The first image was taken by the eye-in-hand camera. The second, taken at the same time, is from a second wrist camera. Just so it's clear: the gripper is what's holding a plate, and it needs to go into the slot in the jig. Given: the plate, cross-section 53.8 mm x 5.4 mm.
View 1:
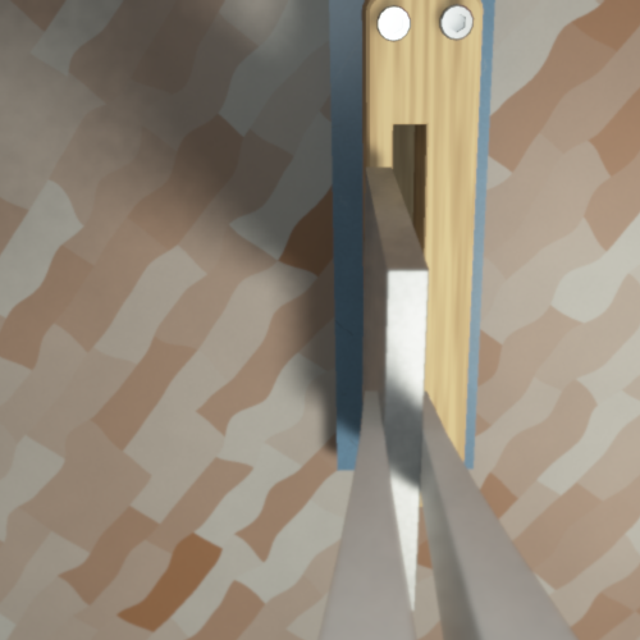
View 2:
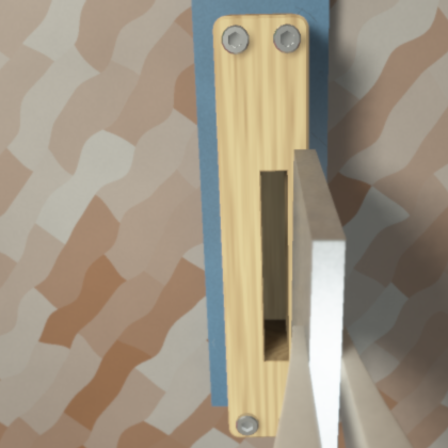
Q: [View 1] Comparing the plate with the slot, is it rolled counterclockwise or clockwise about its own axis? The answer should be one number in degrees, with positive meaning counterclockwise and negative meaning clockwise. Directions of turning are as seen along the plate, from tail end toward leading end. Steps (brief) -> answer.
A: Across its leading end, its midline runs from (363, 289) to (388, 289)
Matched to the slot, that would run from (363, 289) to (388, 288)
So it's rolled about 1° clockwise
So: -1
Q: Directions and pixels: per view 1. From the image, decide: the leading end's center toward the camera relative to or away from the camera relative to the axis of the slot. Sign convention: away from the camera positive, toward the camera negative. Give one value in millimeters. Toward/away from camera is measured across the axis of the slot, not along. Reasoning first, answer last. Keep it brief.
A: View 1: leading end at (376, 289), slot at (407, 251)
View 2: leading end at (302, 249), slot at (275, 271)
Let g be the gap along the axis, d the offset away from view 1's camera, and s the offset to the right in view 1
s ≈ -8.5 mm
In view 1 it looks 5.9 mm out along the axis: 0.28 g + 0.96 d + 0.07 s = 5.9
In view 2 it looks -5.2 mm out along the axis: 0.34 g - 0.93 d + 0.14 s = -5.2
Solving: g = 3.7 mm, d = 5.7 mm
So: 5.7
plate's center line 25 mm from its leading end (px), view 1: (382, 327)
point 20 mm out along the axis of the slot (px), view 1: (415, 278)
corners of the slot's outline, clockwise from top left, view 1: (392, 124), (426, 124), (421, 366), (391, 367)
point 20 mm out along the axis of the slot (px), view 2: (277, 297)
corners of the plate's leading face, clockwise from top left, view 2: (293, 148), (315, 148), (310, 341), (291, 341)
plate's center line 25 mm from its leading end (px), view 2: (307, 283)
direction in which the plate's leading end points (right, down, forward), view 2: [0.00, -0.36, 0.93]
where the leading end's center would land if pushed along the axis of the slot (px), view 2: (301, 245)
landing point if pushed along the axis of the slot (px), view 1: (375, 283)
